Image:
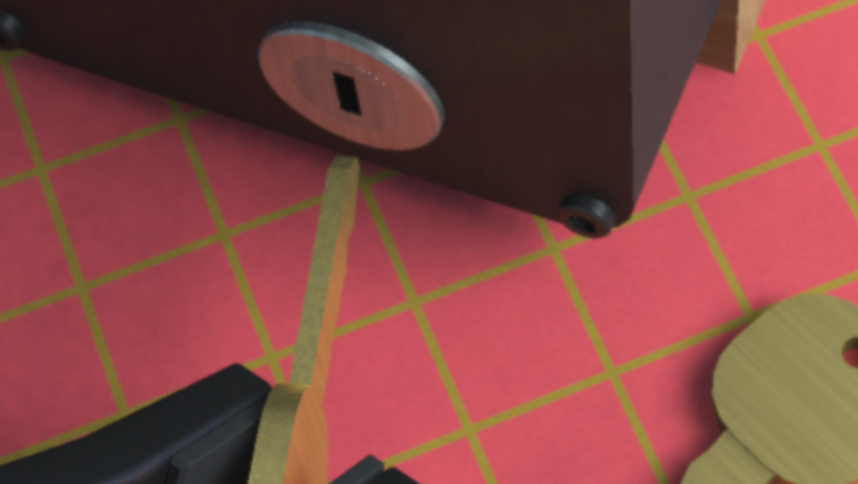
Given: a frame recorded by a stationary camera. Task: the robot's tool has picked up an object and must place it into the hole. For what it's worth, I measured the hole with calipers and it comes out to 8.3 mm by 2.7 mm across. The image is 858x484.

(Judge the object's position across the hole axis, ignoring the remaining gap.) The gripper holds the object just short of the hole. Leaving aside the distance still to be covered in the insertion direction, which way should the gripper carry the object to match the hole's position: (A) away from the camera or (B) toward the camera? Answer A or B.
A
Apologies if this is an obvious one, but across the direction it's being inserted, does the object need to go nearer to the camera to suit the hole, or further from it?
further
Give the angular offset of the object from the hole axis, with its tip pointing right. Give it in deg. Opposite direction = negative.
-14
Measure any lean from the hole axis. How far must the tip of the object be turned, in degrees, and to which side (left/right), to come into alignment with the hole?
14 degrees, right
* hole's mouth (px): x=347, y=93
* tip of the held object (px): x=347, y=162
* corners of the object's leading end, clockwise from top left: x=336, y=156, x=356, y=157, x=359, y=168, x=339, y=166
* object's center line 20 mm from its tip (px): x=318, y=328
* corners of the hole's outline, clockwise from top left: x=331, y=70, x=354, y=77, x=362, y=116, x=340, y=109
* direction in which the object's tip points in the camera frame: [0.09, -0.85, 0.51]
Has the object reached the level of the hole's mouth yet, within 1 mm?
no
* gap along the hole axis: 0.0089 m
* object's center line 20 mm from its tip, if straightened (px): x=269, y=318
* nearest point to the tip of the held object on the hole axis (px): x=314, y=158
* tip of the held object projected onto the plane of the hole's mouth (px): x=380, y=96
